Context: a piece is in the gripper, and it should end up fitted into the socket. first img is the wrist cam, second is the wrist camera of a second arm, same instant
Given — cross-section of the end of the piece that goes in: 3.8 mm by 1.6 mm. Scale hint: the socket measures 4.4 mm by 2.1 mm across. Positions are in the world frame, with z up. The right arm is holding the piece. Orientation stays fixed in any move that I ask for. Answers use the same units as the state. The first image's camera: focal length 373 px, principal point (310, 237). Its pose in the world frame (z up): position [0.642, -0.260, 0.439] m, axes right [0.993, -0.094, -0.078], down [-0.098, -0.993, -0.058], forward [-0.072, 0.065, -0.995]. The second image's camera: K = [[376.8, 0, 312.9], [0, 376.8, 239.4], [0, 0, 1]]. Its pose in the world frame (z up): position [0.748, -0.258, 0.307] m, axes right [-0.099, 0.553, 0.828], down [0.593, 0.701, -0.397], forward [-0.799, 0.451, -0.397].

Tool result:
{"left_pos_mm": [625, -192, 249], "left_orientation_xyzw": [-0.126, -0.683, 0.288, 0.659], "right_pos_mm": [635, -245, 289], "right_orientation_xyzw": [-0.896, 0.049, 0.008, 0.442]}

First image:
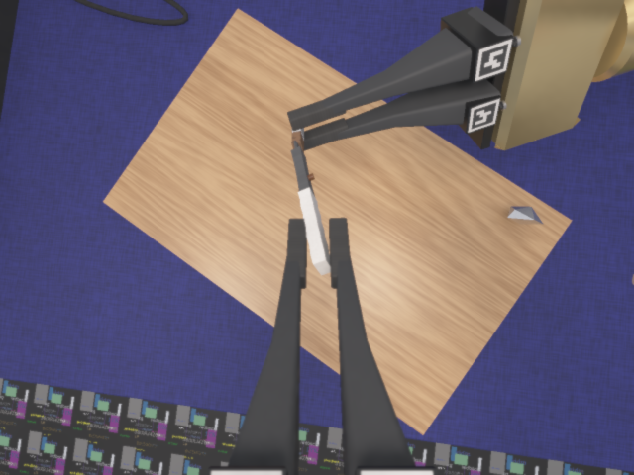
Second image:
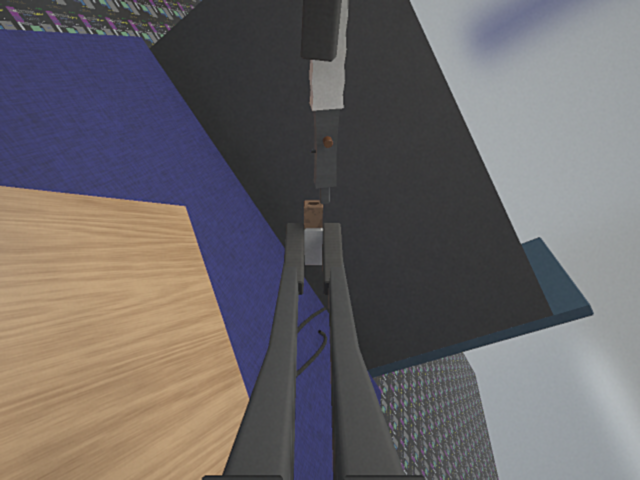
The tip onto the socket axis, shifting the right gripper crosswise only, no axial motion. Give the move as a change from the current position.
[0, -2, -4]
